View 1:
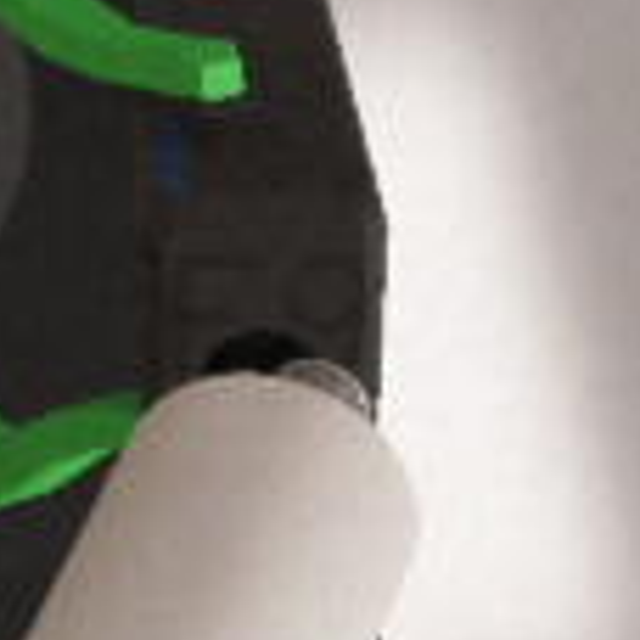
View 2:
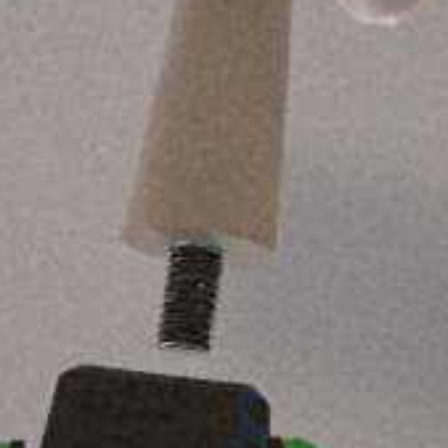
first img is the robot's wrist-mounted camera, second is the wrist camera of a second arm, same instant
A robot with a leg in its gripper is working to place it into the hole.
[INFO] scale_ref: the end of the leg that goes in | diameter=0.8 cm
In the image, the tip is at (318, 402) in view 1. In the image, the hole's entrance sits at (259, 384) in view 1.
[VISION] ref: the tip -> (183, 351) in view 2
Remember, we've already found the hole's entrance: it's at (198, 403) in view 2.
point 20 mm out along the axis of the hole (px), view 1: (275, 533)
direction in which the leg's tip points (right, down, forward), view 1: [0.33, -0.40, 0.86]
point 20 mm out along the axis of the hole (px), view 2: (222, 265)
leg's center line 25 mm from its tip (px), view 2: (210, 170)
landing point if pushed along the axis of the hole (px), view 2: (171, 411)
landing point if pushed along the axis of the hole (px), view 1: (309, 344)

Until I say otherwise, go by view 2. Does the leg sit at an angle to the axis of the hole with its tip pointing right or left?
right

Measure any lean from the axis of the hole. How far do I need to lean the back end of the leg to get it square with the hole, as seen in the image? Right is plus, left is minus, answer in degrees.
2°

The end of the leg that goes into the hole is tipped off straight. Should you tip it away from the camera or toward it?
toward

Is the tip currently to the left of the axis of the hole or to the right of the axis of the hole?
left

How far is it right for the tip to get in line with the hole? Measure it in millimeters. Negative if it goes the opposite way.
3.0

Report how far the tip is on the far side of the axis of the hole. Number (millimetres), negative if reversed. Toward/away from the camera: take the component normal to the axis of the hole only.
4.4

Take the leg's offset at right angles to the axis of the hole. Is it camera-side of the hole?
No.
